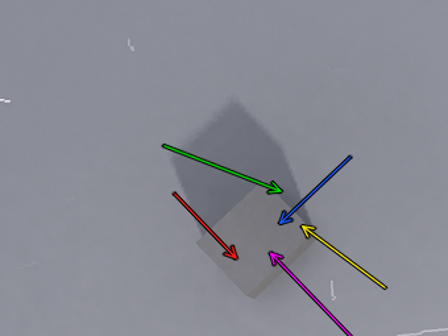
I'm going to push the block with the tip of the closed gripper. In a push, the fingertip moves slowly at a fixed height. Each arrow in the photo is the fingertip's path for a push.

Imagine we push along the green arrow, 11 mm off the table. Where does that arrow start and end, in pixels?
From [163, 145] to [280, 191]

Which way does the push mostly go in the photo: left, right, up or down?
right

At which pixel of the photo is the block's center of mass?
[258, 240]

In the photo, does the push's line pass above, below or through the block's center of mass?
Above it

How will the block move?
It slides, and turns clockwise by about 30° (seen from above).
